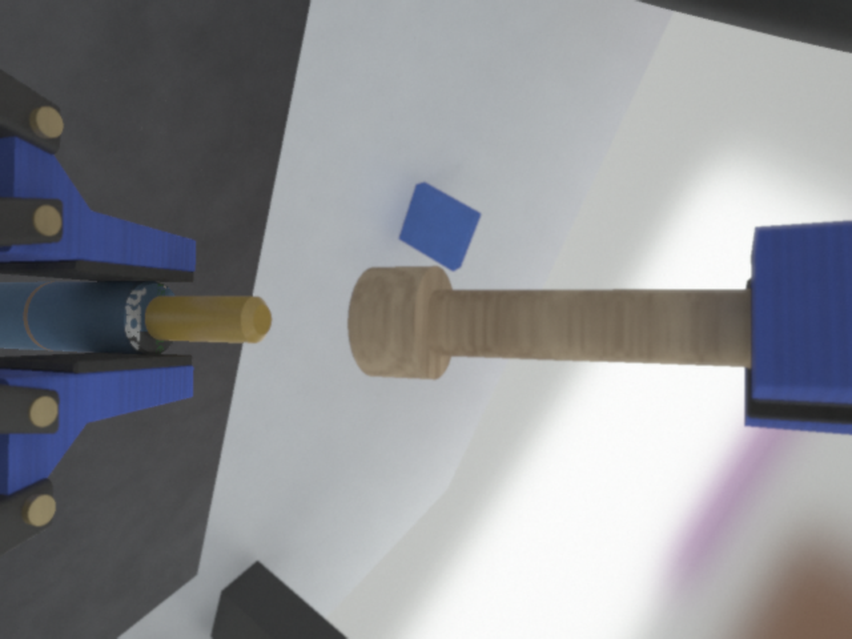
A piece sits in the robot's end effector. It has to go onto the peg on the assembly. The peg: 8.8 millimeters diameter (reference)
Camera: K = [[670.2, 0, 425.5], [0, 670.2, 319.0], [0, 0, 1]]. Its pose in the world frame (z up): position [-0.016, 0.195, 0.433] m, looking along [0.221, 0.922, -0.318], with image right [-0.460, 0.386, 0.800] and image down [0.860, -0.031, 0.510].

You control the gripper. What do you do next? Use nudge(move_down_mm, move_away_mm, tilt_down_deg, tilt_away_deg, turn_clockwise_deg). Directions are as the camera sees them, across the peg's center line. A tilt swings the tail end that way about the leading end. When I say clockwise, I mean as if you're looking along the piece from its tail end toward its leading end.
nudge(0.0, 0.0, 0, 0, 0)
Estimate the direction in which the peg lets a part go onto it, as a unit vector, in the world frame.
[0.50, 0.00, -0.87]
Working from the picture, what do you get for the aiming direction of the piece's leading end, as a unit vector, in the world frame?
[0.50, 0.00, -0.87]
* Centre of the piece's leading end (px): [373, 321]
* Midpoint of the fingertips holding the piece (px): [749, 335]
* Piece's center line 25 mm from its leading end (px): [515, 324]
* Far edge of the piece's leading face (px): [397, 322]
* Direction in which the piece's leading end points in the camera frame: [-0.92, -0.01, 0.39]
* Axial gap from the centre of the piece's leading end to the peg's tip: 23.1 mm
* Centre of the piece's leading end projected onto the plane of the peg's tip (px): [262, 319]
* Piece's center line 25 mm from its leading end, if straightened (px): [515, 324]
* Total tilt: 0°
